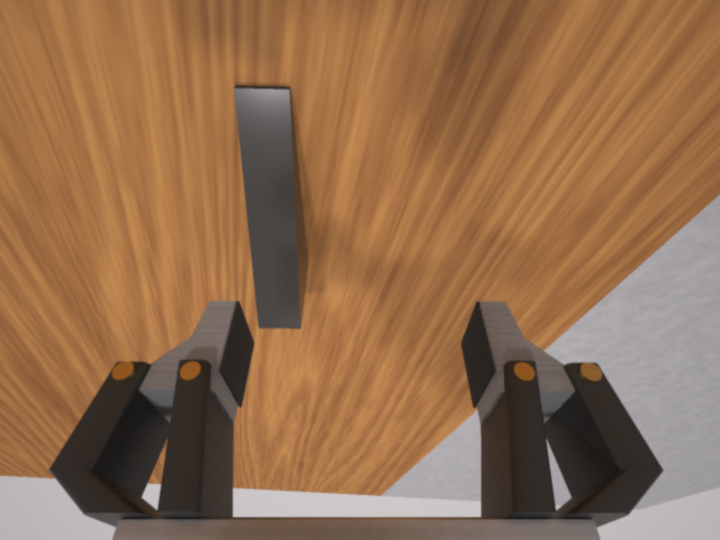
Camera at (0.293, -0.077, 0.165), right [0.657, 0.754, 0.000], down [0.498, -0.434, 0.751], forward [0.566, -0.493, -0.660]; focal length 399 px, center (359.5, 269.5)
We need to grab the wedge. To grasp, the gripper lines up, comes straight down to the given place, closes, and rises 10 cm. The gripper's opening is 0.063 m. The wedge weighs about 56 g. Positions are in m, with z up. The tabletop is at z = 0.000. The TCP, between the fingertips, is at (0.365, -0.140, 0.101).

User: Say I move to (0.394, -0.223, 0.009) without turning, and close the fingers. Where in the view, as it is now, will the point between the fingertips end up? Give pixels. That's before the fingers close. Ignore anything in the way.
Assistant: (284, 264)

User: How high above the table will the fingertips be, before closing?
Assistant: 0.009 m

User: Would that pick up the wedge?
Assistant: Yes

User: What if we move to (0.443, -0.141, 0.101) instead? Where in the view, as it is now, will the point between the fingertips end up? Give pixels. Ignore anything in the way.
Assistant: (485, 406)

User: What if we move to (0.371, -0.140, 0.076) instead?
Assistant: (369, 267)

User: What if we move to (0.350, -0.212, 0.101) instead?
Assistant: (176, 380)

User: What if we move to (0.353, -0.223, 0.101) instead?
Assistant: (169, 391)
